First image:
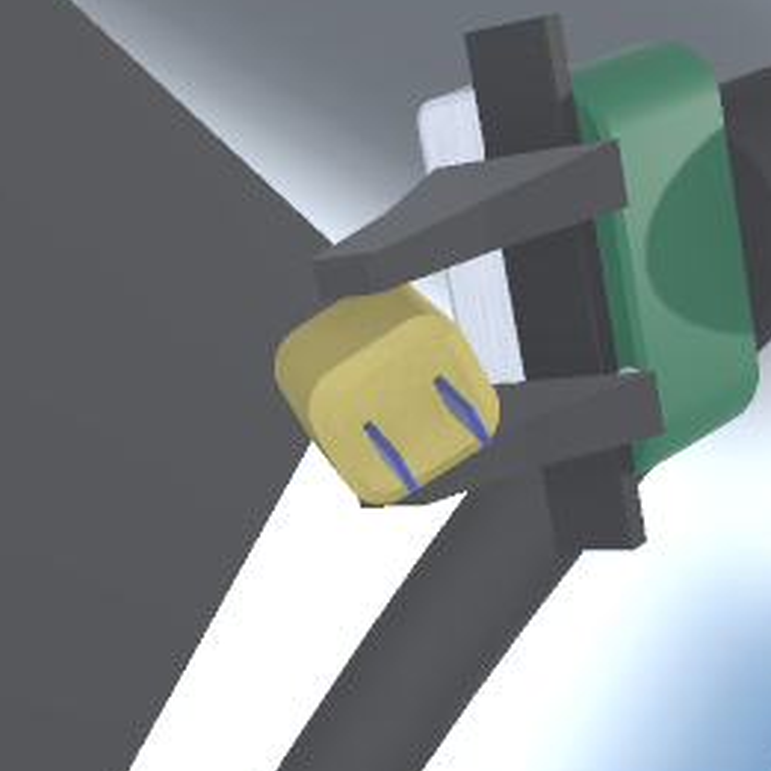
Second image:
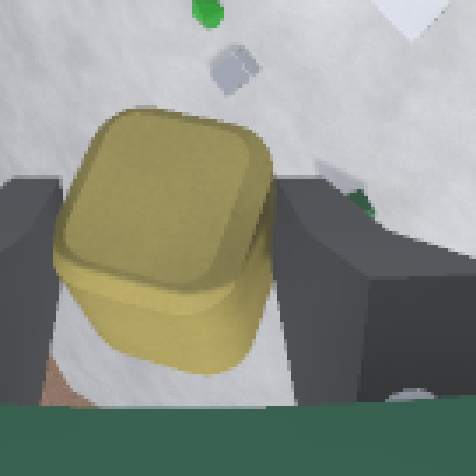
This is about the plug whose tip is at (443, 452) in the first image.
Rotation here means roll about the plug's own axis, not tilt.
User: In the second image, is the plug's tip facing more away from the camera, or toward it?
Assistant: away
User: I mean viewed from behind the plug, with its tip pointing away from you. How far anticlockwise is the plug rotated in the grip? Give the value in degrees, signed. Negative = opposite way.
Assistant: -19.4
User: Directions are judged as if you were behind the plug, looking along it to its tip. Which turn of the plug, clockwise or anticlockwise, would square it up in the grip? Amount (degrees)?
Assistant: anticlockwise, 19.4 degrees
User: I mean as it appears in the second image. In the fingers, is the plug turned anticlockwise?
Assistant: no
